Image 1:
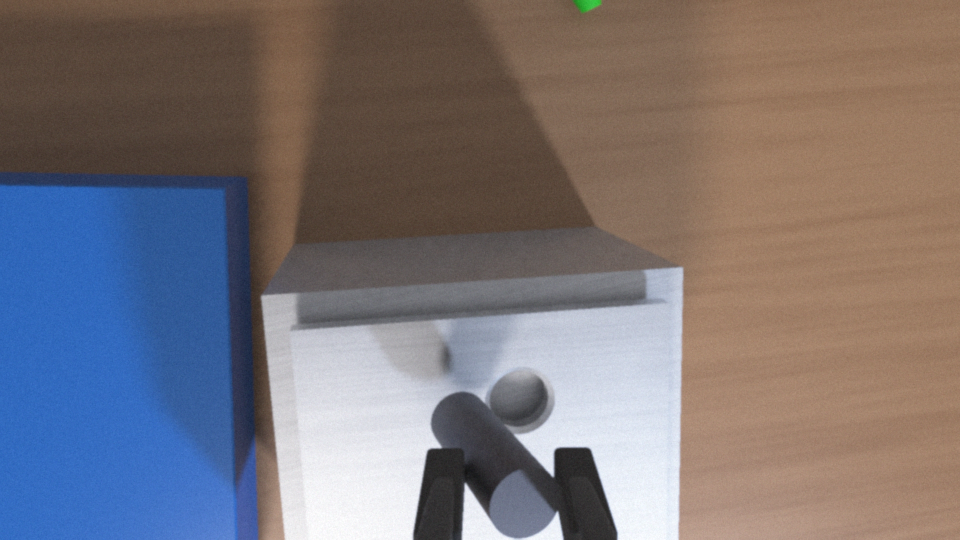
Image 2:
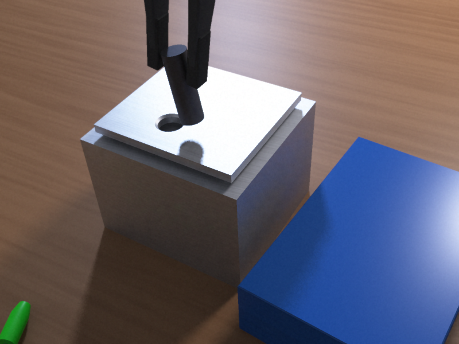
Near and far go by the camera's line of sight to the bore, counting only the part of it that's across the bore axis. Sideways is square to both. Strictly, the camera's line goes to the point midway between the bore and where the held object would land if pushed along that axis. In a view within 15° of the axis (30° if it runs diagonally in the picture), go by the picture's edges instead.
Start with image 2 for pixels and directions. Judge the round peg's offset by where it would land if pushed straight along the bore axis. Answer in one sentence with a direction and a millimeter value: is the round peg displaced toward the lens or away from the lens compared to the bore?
It is displaced 9.7 mm toward the lens.
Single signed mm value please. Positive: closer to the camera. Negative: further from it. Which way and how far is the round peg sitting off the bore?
9.7
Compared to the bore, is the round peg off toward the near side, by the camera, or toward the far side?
Toward the near side, 9.7 mm.
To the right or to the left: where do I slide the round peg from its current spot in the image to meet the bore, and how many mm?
To the left, 12.3 mm
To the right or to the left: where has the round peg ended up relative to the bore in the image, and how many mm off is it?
To the right, 12.3 mm
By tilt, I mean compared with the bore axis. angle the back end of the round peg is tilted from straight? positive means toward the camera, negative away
-7°
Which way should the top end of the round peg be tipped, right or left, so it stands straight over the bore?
It should be tipped right.
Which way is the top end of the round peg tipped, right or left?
It's tipped left.
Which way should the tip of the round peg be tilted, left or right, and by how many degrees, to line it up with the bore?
Left, 8 degrees
